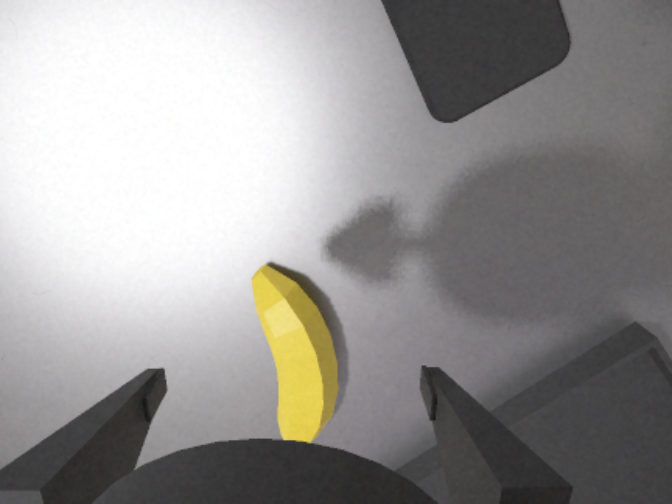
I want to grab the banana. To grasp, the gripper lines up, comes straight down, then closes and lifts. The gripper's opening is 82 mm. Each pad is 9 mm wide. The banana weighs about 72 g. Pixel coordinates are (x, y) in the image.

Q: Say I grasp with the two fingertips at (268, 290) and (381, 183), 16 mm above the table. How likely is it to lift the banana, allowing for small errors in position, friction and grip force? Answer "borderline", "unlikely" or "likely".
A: unlikely
